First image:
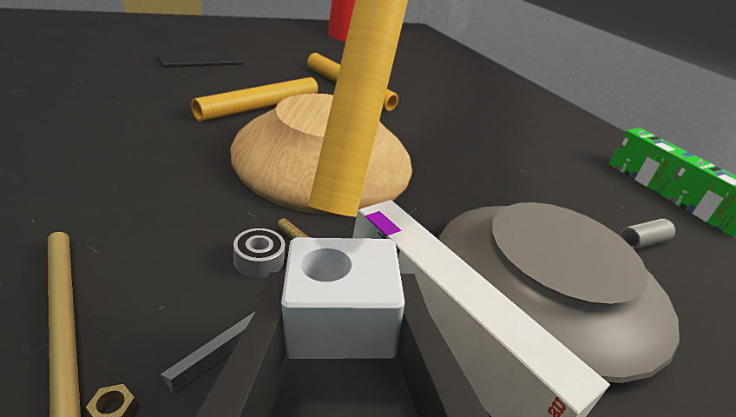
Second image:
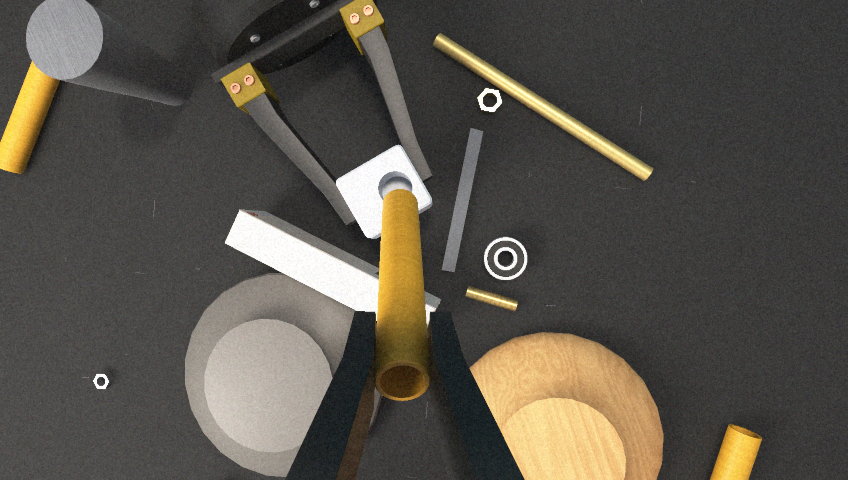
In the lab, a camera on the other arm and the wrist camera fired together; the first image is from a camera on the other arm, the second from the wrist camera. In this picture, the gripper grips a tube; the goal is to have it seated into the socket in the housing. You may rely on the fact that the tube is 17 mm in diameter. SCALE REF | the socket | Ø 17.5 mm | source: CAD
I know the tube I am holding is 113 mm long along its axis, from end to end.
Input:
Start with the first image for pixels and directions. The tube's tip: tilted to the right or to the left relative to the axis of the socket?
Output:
Left

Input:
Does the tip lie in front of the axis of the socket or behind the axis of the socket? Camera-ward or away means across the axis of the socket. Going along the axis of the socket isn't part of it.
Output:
Behind

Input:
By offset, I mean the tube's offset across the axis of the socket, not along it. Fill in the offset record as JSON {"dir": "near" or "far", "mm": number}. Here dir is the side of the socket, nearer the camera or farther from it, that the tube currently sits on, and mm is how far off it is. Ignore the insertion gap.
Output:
{"dir": "far", "mm": 10.1}

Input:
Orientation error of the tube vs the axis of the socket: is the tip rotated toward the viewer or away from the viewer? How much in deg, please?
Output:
Toward, 30.0°

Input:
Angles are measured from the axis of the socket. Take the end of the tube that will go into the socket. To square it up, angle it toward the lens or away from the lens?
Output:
Away from the lens
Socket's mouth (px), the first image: [326, 264]
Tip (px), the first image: [332, 210]
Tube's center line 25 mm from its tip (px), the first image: [349, 139]
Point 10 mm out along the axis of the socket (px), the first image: [326, 241]
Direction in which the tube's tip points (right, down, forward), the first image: [-0.23, 0.97, 0.06]
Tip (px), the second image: [400, 204]
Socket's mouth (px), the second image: [395, 188]
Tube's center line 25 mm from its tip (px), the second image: [400, 231]
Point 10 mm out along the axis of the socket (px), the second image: [393, 186]
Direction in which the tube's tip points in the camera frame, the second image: [-0.04, -0.52, 0.85]
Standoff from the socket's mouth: 15.5 mm
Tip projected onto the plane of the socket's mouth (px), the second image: [402, 207]
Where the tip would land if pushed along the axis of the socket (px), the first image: [331, 245]

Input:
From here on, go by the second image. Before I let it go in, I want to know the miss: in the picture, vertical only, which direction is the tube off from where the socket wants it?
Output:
Down

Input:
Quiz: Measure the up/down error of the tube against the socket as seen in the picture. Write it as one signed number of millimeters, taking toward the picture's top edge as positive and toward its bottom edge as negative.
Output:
-9.6 mm
